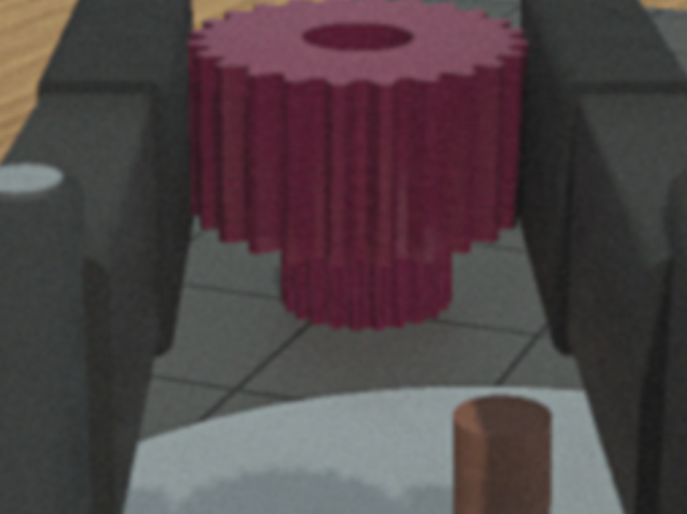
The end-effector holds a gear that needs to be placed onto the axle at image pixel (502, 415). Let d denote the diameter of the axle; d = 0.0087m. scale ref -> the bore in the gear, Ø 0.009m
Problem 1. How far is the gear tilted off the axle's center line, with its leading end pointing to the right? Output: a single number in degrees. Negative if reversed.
-1.2
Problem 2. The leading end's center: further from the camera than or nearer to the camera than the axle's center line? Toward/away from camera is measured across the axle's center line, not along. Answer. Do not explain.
Nearer
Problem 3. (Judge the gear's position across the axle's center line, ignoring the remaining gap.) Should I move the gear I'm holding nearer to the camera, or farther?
I should move it farther.
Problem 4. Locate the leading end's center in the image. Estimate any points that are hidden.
(356, 205)
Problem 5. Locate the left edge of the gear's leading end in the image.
(209, 203)
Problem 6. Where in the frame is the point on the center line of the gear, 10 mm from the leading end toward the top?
(357, 89)
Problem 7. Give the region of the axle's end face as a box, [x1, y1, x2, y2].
[452, 394, 552, 437]
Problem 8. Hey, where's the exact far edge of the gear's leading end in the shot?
(361, 158)
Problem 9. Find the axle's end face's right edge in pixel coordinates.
(552, 415)
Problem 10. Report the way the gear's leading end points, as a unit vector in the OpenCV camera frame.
[0.00, 0.95, 0.30]
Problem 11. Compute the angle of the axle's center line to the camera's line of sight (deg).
65.0°
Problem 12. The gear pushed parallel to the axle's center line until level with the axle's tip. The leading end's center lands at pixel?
(360, 433)
